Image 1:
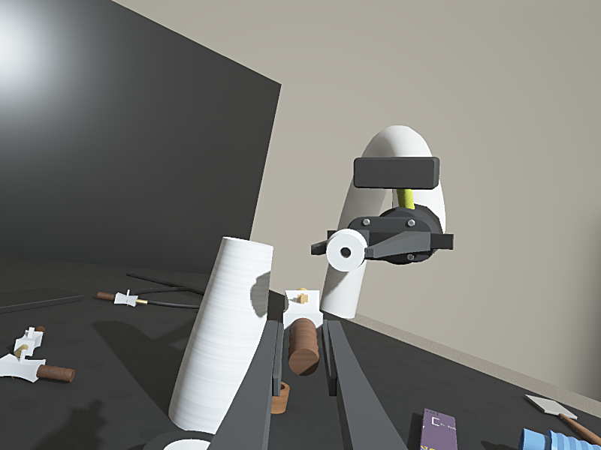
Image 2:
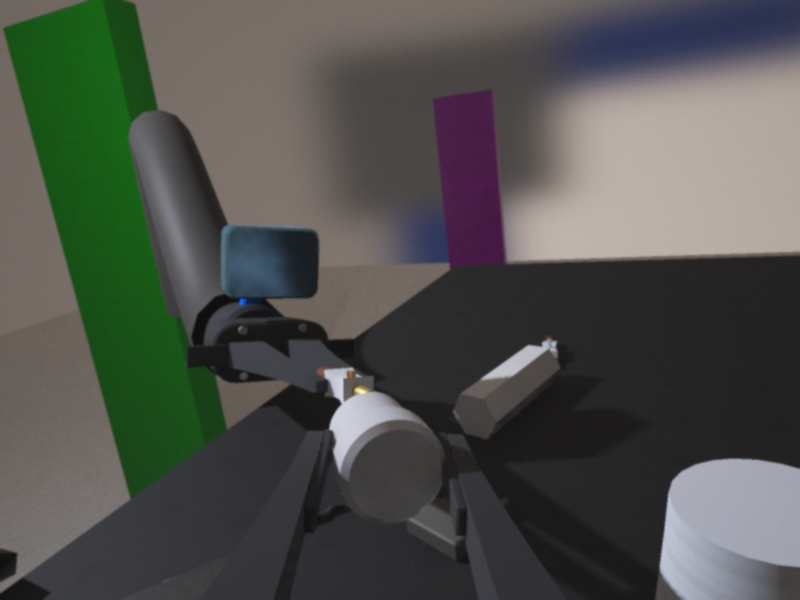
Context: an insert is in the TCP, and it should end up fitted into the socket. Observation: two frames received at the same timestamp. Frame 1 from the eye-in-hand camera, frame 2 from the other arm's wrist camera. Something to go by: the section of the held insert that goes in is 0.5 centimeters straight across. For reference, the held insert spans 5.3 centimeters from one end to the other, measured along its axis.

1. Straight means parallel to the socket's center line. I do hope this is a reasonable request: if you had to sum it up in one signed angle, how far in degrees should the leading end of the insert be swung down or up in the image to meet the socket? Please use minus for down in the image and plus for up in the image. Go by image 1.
-7.3°
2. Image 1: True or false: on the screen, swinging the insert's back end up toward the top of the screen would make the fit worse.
False
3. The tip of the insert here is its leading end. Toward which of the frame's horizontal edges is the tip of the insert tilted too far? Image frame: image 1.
Toward the top edge
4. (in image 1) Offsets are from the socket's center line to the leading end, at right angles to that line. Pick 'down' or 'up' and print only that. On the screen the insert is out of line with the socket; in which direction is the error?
down
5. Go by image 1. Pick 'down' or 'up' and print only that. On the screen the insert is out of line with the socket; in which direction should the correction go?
up
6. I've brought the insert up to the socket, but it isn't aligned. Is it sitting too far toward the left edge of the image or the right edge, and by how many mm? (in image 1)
The left edge, 13.8 mm
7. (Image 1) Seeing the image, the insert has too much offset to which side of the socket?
The left
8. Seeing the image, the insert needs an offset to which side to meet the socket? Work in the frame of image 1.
The right
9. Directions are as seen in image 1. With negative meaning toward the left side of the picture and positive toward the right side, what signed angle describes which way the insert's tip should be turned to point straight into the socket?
+8.3°
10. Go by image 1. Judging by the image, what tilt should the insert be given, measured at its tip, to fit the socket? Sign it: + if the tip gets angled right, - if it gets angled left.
8.3°
